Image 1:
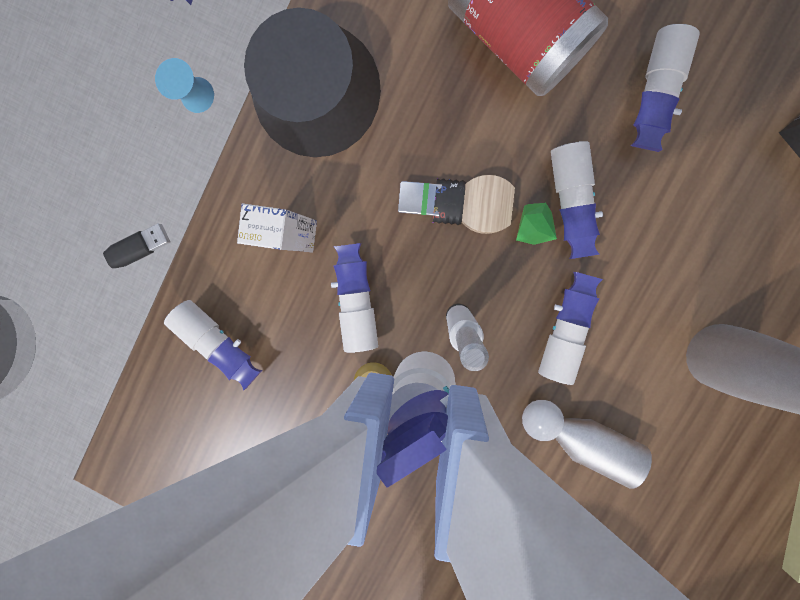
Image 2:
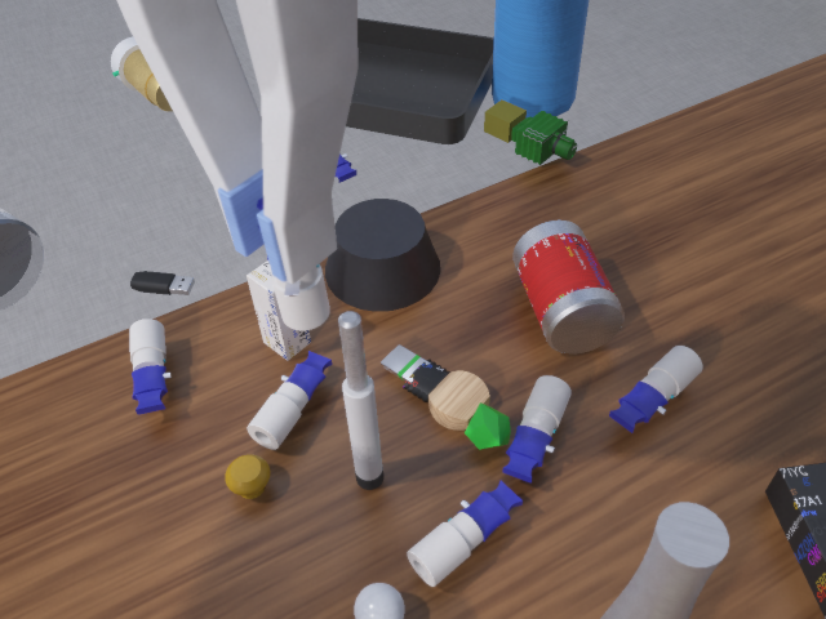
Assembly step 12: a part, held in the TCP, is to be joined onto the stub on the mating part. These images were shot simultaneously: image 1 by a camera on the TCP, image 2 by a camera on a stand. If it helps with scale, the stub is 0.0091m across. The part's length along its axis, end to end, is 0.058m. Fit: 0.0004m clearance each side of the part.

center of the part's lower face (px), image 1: [424, 381]
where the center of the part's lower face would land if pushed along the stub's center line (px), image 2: [306, 313]
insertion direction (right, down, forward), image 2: [0.04, 0.67, 0.74]
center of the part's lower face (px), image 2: [306, 312]
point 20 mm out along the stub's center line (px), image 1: [480, 372]
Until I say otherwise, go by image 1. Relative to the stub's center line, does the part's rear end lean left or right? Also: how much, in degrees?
left, 1°
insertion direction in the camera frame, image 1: [0.07, -0.07, 0.99]
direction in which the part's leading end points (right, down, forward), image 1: [0.10, -0.10, 0.99]
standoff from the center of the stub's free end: 0.5 mm
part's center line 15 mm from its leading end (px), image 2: [299, 286]
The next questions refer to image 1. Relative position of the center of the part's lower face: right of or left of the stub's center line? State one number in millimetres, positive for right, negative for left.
-15.8
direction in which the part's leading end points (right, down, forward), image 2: [0.07, 0.66, 0.75]
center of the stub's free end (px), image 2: [349, 317]
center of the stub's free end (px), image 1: [474, 358]
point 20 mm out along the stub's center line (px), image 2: [344, 281]
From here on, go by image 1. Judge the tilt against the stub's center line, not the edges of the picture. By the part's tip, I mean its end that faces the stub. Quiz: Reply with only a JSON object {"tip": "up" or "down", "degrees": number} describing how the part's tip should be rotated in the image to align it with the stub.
{"tip": "down", "degrees": 2}
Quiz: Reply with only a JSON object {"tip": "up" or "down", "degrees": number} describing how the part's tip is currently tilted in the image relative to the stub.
{"tip": "up", "degrees": 2}
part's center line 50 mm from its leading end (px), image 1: [412, 443]
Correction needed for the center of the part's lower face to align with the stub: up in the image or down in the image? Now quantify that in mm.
up, 7.5 mm
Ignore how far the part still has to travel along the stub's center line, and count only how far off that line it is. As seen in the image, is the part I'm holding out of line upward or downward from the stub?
downward
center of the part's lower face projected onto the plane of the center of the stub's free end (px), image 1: [424, 380]
